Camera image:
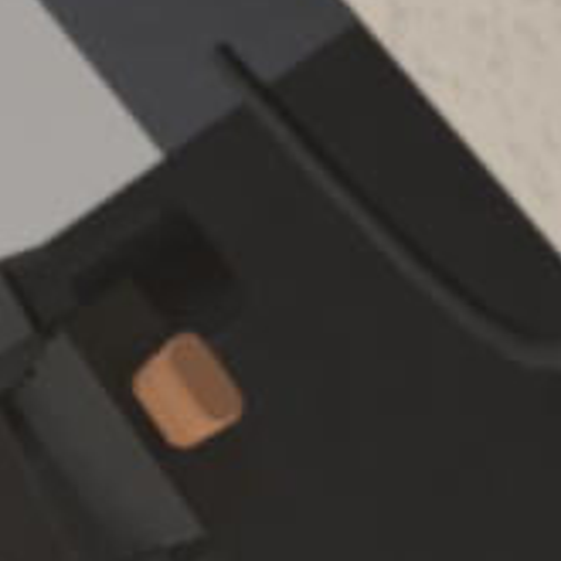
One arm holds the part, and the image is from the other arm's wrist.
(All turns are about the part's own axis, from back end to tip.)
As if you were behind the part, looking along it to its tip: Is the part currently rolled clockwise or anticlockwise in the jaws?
Clockwise
